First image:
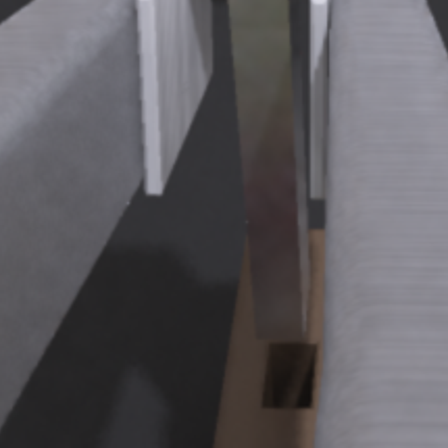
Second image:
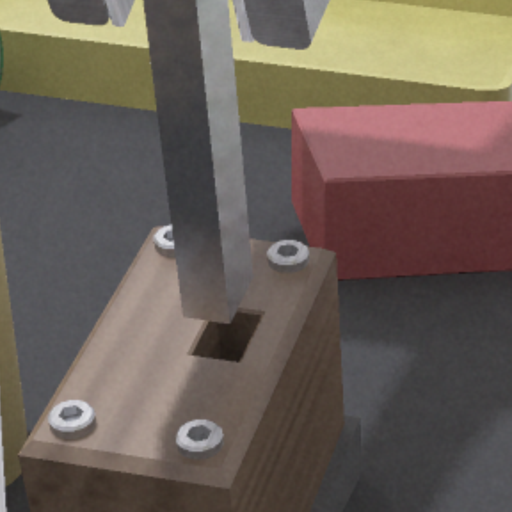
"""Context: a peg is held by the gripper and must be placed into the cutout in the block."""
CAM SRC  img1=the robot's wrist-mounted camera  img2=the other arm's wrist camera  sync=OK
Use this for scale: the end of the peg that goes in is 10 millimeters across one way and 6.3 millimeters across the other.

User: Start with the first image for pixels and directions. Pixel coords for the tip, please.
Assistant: (283, 309)

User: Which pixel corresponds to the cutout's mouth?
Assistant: (289, 372)

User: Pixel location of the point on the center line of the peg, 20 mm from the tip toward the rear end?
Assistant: (277, 205)

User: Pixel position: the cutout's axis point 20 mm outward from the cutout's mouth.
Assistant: (283, 274)

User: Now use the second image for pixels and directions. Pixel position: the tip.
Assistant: (218, 297)

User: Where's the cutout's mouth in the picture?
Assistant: (226, 332)

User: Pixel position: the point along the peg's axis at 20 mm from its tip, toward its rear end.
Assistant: (204, 168)

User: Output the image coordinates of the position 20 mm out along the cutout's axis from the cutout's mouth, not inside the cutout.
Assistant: (213, 211)

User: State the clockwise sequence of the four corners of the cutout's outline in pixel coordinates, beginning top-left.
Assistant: (214, 306), (261, 312), (238, 360), (190, 353)

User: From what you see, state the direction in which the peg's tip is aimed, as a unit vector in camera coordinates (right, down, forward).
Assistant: [0.00, 0.74, 0.67]

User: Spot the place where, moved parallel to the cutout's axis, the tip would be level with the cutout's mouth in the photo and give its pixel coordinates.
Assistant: (224, 349)

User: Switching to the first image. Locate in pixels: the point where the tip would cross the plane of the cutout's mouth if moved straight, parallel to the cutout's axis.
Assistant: (286, 351)

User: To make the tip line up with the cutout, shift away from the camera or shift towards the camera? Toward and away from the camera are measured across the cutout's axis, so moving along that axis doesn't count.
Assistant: towards

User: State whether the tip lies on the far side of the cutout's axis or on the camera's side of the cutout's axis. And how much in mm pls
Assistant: 3.6 mm to the far side

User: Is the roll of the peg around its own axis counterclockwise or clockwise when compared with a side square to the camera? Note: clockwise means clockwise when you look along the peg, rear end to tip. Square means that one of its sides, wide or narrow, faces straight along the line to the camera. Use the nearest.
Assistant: clockwise

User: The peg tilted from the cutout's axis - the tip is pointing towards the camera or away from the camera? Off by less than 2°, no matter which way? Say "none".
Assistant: none

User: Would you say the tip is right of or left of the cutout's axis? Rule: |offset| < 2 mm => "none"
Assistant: none

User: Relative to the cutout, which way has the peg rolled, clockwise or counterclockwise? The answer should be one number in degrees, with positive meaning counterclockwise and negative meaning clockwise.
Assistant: 0

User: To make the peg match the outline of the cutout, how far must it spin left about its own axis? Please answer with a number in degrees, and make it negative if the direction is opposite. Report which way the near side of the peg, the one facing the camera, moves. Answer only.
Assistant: 0
